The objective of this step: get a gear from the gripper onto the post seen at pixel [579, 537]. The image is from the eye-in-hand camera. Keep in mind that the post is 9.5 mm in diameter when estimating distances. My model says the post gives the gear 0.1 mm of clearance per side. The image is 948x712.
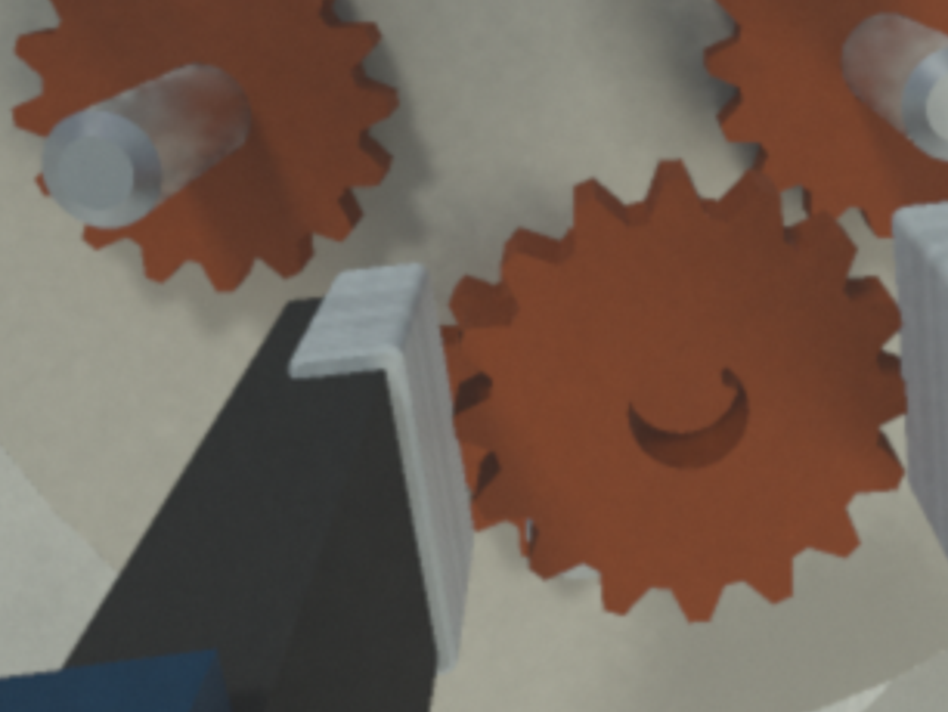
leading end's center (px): (681, 378)
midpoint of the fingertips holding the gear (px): (678, 381)
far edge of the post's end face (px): (581, 568)
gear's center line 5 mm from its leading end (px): (685, 397)
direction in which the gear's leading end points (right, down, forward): [-0.11, -0.36, 0.93]
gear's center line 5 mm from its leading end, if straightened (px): (684, 396)
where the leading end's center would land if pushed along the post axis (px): (680, 371)

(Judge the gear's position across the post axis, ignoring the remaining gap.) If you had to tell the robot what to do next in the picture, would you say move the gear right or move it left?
I'd say move it left.

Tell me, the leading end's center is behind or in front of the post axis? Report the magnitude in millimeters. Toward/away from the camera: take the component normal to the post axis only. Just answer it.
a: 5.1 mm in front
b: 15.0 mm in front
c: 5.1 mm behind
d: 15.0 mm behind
b

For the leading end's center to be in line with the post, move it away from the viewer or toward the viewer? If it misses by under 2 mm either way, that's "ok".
away

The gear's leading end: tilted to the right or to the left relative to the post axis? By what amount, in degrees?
left, 1 degree

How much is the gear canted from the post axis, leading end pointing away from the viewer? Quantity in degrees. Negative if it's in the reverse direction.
-1
